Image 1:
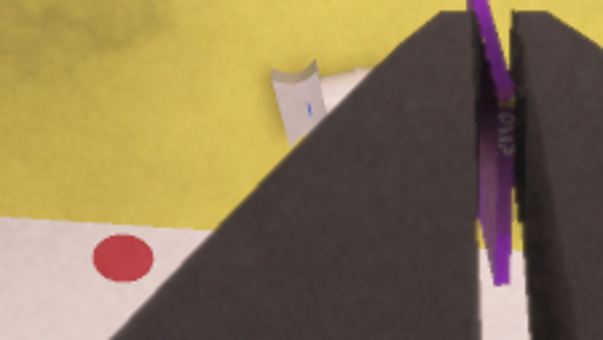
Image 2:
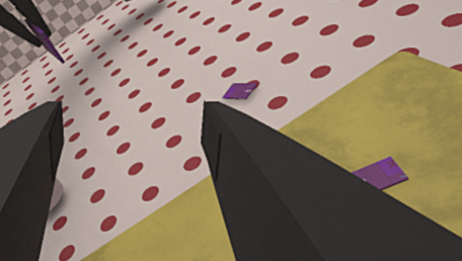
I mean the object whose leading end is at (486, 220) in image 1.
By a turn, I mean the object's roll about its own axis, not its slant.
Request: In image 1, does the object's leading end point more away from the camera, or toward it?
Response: away
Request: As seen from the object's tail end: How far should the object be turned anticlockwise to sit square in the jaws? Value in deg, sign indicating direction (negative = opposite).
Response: -9
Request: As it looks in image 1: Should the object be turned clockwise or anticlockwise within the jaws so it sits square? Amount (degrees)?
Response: 9° clockwise
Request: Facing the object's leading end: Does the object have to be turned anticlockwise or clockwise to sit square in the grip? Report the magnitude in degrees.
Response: 9° anticlockwise
